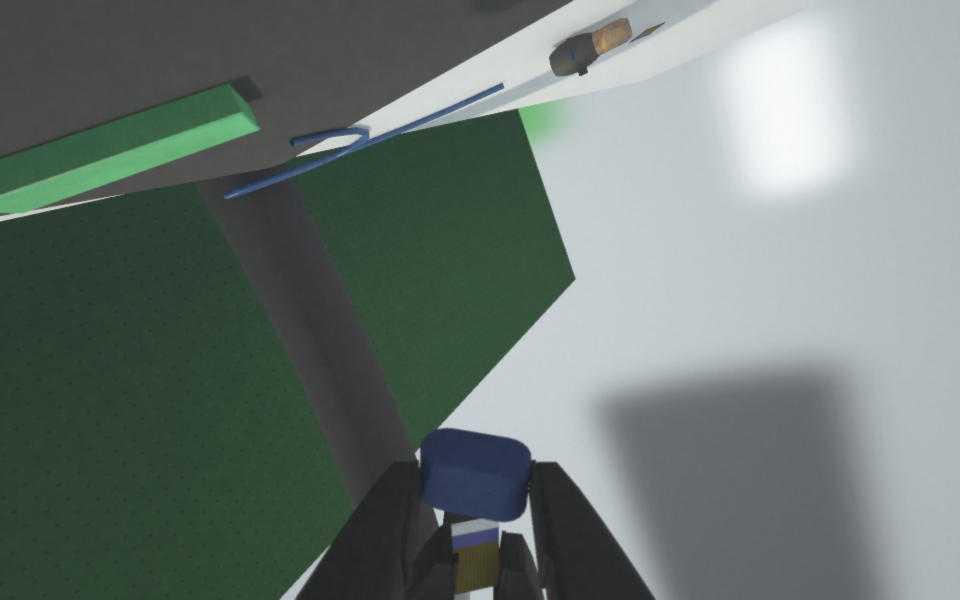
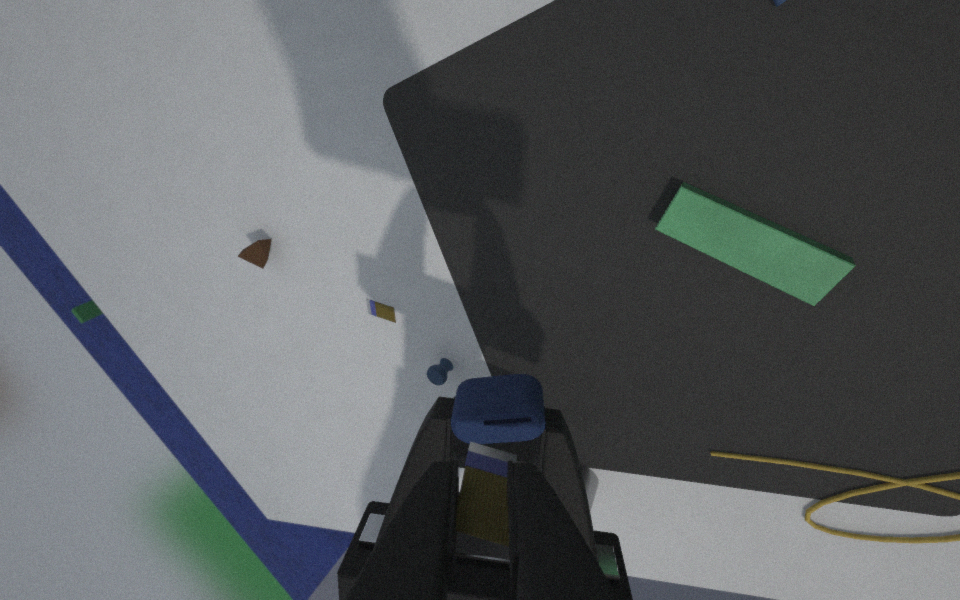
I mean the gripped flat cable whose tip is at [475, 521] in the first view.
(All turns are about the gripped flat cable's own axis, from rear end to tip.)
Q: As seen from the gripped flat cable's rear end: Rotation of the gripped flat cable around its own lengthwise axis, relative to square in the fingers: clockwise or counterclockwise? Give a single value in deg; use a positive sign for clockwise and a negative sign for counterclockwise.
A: 14
